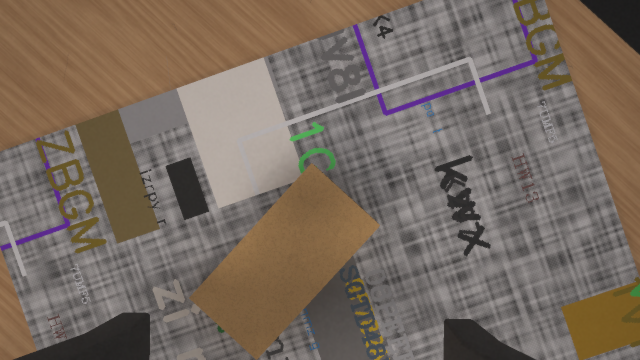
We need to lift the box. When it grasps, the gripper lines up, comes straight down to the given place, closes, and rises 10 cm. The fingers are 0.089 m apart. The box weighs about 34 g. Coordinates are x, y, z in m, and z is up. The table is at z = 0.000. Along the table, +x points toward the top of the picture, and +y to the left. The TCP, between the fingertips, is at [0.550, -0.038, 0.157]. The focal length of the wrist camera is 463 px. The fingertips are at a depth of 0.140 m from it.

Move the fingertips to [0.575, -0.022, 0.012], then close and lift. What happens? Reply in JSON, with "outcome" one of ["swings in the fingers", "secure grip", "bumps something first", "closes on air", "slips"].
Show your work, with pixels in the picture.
Open fingertips: [214, 212] and [359, 215]
Their height above the table: 0.012 m
Way in: a finger hits the box at [374, 229].
Answer: {"outcome": "bumps something first"}

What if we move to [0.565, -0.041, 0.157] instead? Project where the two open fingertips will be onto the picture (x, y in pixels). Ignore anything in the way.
[158, 290] and [452, 296]

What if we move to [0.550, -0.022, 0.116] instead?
[149, 300] and [375, 305]

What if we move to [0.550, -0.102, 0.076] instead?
[349, 278] and [538, 281]

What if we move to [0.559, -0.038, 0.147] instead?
[161, 301] and [436, 306]

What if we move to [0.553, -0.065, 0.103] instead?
[264, 285] and [478, 289]
